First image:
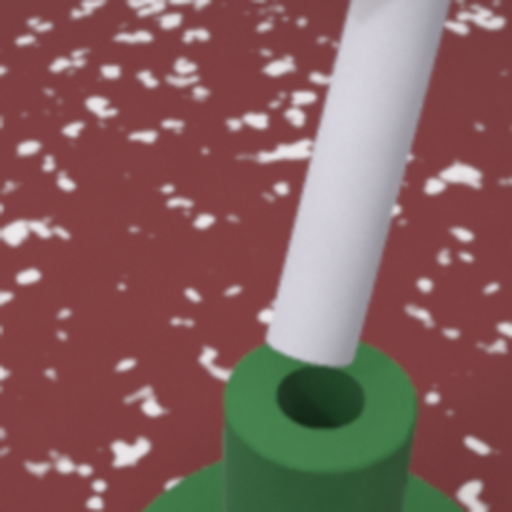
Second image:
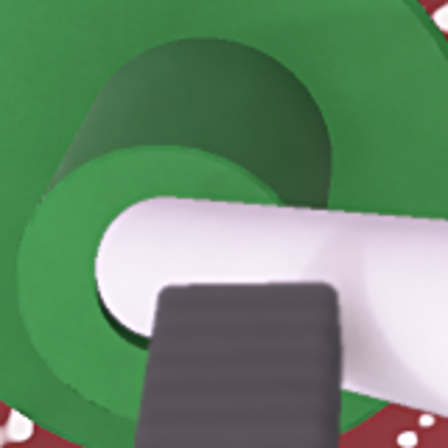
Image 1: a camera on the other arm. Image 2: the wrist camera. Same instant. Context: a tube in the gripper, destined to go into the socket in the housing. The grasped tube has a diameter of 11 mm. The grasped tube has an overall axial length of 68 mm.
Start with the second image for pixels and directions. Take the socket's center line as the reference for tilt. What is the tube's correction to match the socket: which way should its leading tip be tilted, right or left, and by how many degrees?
Right, 19 degrees
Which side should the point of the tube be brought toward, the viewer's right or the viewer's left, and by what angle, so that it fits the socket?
The viewer's right, 19°
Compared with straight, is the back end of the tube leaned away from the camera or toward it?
Toward the camera
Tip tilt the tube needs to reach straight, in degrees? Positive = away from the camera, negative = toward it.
-23°
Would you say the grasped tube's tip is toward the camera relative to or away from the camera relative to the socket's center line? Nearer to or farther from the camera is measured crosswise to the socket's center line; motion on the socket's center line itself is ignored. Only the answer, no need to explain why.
toward
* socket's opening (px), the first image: [320, 397]
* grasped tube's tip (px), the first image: [309, 349]
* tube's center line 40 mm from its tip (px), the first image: [392, 30]
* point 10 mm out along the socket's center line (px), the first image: [325, 338]
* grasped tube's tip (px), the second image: [165, 267]
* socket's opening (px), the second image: [165, 290]
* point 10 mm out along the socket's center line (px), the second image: [151, 335]
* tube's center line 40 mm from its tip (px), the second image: [375, 304]
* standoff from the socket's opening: 5 mm
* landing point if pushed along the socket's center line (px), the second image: [171, 247]
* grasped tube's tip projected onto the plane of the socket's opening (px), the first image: [307, 377]
